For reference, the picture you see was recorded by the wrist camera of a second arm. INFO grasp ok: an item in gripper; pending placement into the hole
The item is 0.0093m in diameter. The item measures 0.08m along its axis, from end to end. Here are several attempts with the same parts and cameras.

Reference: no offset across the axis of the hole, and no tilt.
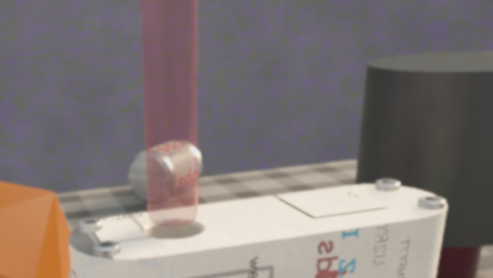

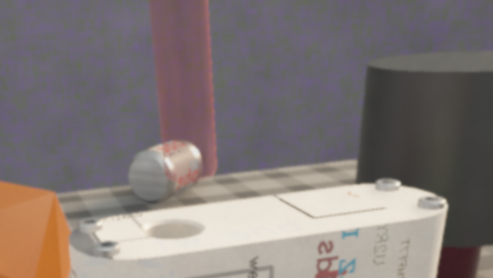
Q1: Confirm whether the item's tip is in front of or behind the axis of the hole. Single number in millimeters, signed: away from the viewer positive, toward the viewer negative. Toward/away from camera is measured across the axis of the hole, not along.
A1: -2

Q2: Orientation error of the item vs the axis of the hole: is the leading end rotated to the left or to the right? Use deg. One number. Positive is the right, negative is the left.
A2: 4

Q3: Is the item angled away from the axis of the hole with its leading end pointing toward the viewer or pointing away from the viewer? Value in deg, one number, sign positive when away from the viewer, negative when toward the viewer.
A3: 3
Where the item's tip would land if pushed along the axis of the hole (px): (191, 231)
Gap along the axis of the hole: 11 mm
